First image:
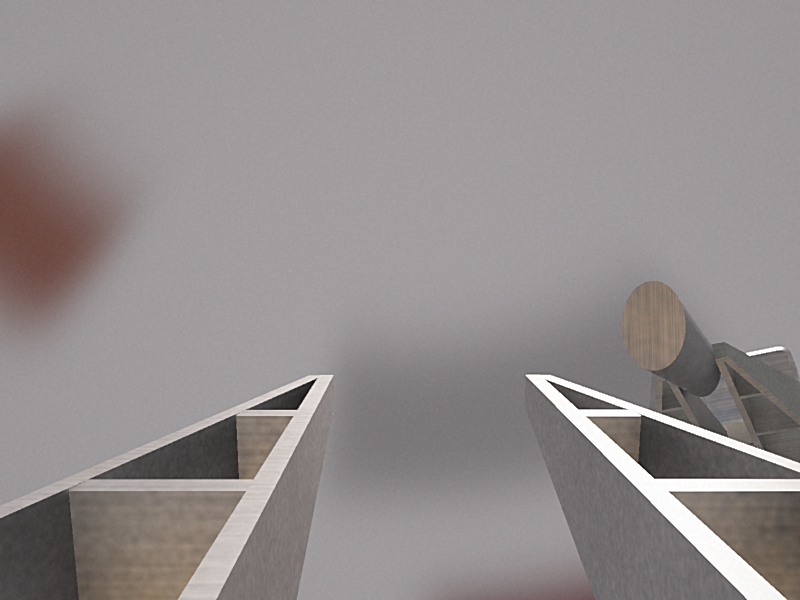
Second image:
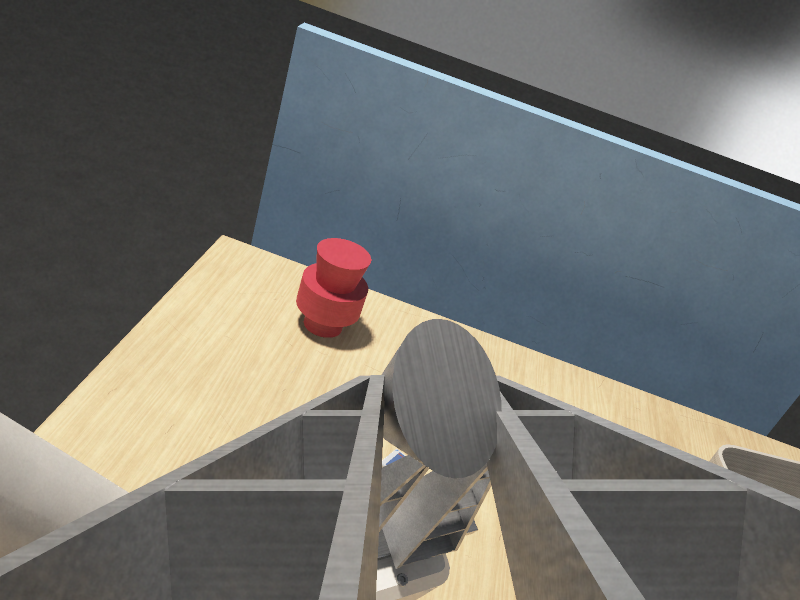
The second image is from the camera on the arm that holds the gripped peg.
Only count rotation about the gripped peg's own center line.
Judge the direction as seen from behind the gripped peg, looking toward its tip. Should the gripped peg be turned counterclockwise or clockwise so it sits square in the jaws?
clockwise
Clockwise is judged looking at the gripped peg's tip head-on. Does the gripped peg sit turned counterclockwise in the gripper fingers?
no
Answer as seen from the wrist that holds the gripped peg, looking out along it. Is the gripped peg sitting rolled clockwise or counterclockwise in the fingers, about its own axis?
counterclockwise
